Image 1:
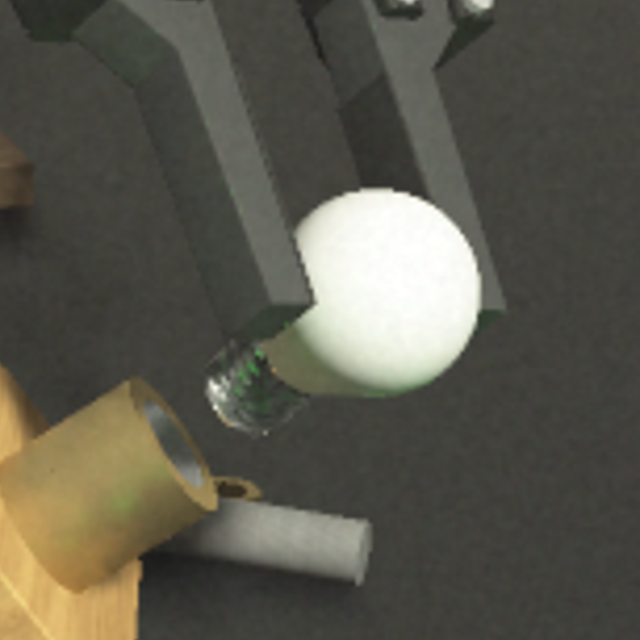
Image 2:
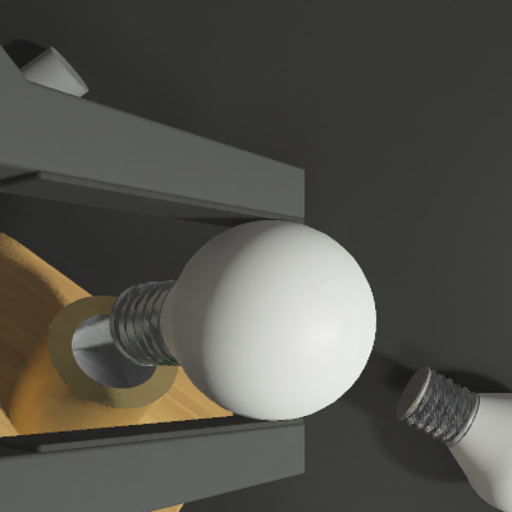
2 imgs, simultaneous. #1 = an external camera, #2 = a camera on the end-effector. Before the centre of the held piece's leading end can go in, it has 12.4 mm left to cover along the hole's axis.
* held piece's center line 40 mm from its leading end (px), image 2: (321, 319)
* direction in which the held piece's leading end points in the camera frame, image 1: [-0.55, 0.44, 0.71]
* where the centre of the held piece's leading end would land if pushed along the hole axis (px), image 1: (168, 440)
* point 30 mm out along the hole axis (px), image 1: (347, 333)
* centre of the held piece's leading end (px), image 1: (240, 395)
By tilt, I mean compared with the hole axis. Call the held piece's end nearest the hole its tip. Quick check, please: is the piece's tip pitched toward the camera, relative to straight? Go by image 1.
No
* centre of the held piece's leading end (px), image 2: (145, 324)
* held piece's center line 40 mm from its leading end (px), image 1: (416, 262)
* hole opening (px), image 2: (116, 350)
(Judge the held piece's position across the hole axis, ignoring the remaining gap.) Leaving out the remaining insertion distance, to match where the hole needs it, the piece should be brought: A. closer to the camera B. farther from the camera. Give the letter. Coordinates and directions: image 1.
B
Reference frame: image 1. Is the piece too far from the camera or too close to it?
Too close to the camera, by 1.3 mm.
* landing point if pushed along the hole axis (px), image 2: (118, 358)
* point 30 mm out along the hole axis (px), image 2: (188, 260)
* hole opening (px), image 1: (173, 443)
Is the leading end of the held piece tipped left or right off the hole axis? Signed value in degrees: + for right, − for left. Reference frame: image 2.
-26
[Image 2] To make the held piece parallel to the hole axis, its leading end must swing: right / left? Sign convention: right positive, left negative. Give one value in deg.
26
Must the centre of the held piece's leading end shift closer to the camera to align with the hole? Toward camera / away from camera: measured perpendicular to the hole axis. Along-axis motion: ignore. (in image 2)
no
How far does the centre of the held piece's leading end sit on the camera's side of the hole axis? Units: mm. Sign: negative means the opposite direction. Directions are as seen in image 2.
1.1
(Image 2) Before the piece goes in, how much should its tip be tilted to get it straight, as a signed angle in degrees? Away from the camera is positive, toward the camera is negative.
-15°
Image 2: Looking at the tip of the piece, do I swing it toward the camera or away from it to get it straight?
Toward
